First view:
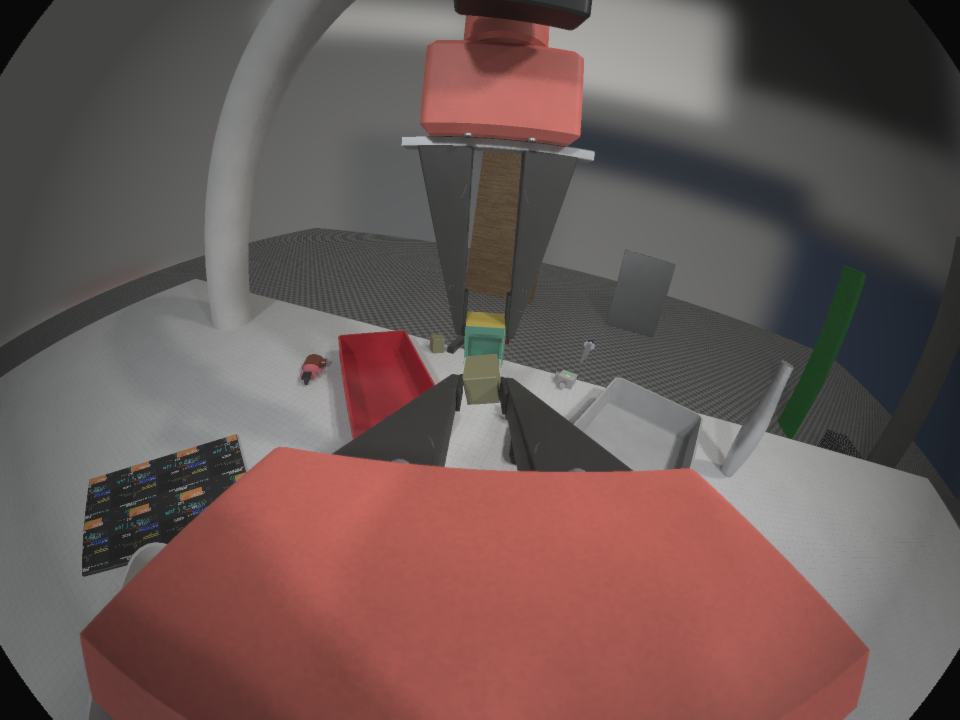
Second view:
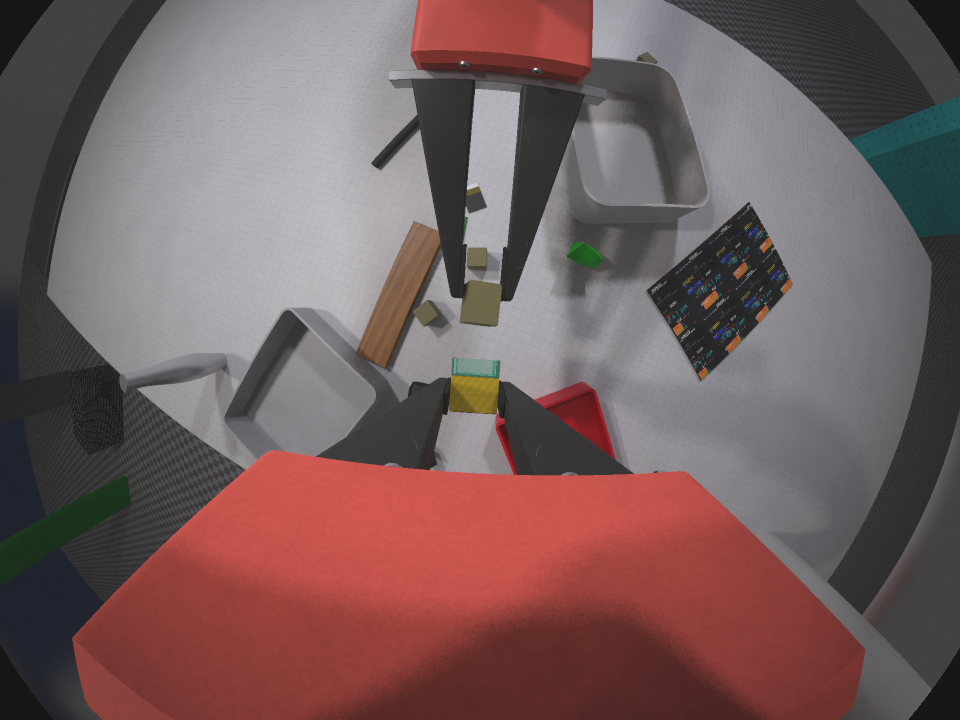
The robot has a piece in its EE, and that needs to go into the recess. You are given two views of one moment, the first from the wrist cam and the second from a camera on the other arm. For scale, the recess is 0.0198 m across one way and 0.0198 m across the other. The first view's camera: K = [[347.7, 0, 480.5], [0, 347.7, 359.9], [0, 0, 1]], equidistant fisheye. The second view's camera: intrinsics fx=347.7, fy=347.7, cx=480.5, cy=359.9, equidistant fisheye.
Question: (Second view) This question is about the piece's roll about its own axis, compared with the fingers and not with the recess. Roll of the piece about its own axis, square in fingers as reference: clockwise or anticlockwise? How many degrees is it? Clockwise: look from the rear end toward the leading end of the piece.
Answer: anticlockwise, 12°
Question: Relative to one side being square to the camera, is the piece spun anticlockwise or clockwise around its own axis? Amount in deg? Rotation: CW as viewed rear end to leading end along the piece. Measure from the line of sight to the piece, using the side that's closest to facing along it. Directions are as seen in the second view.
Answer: anticlockwise, 13°
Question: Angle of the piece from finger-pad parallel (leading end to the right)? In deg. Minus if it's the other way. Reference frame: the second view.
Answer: -2
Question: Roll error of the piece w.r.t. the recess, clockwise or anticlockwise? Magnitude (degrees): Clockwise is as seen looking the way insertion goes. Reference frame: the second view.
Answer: anticlockwise, 12°
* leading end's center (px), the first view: (483, 367)
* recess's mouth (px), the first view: (484, 351)
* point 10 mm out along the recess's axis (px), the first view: (483, 360)
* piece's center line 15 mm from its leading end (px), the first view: (482, 383)
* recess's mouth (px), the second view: (475, 359)
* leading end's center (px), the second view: (477, 324)
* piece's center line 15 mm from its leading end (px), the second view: (481, 296)
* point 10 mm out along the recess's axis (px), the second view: (477, 340)
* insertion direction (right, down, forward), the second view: [-0.07, 1.00, -0.01]
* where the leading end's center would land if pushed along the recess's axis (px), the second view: (475, 359)
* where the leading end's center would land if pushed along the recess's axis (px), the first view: (484, 348)
